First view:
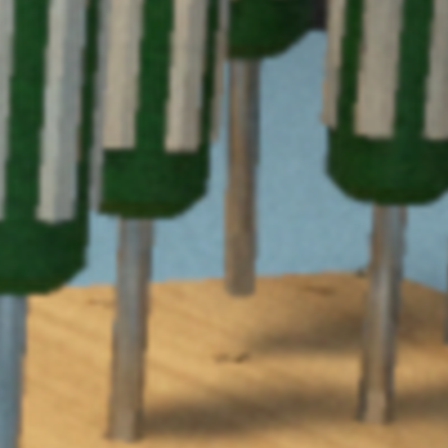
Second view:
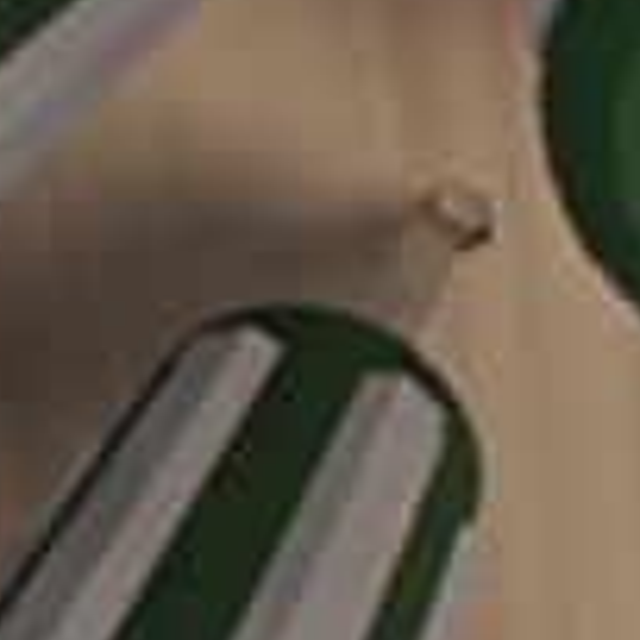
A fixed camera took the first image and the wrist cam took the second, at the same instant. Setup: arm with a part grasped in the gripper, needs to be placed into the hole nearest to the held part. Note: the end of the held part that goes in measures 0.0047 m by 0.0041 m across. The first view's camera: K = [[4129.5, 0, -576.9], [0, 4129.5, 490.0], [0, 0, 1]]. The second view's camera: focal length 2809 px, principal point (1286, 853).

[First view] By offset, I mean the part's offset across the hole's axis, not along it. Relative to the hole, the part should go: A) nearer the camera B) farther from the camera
B
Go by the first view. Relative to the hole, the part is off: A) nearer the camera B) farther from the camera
A
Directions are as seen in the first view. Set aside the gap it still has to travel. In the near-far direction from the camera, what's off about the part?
It's too near the camera.
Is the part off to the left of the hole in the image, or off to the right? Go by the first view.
It's off to the right.
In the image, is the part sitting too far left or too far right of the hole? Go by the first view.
Right
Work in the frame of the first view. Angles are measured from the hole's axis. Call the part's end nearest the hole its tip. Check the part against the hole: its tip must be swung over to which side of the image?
Left
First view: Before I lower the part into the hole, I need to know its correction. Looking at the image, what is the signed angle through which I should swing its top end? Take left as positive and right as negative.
-2.5°
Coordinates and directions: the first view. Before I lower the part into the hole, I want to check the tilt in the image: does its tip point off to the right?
Yes
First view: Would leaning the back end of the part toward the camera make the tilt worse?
Yes
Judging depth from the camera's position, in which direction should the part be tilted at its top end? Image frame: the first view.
Away from the camera's position
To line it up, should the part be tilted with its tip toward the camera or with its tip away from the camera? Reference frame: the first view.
Tilt it 5.6° with its tip toward the camera.
